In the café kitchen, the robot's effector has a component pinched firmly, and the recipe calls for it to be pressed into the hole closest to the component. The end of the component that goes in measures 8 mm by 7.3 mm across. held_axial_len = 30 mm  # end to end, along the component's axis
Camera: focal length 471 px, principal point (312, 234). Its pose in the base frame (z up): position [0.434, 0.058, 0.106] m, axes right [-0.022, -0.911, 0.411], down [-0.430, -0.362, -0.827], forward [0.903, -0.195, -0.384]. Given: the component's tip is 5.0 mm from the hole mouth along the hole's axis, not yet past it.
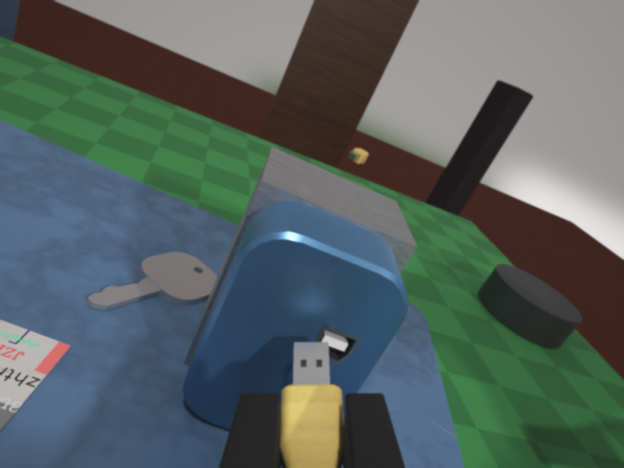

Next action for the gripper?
Swing the component's tail end 19° toward the camera, pivoting on its tip. Turn it 24° clockwise, as seen from its tail end. Move the component 6 mm right and 3 mm away from the camera. Then slide it straight in.
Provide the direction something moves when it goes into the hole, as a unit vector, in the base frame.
[1.00, -0.03, 0.00]
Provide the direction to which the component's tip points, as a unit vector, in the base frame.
[0.95, 0.12, 0.30]
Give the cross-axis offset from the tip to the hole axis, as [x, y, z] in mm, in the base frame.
[-0.2, -6.5, -0.1]
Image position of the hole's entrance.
(334, 346)
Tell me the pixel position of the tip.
(311, 349)
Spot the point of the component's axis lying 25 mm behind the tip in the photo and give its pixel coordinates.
(312, 459)
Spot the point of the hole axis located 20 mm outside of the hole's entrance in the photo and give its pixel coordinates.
(338, 406)
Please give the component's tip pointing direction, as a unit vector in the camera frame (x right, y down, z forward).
[-0.01, -0.70, 0.72]
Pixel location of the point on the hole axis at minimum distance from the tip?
(335, 359)
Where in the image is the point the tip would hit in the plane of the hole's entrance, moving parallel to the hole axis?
(311, 336)
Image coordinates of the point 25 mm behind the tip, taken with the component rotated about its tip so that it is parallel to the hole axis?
(310, 434)
